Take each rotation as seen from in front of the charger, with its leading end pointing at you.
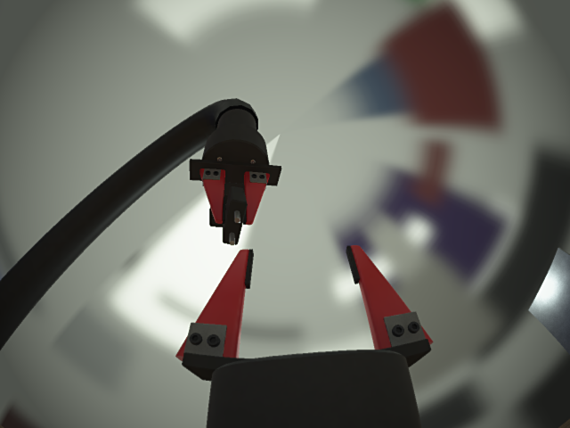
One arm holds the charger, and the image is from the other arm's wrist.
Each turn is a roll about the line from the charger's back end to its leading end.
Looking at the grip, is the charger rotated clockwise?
Yes
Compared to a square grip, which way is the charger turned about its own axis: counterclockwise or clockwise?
Clockwise
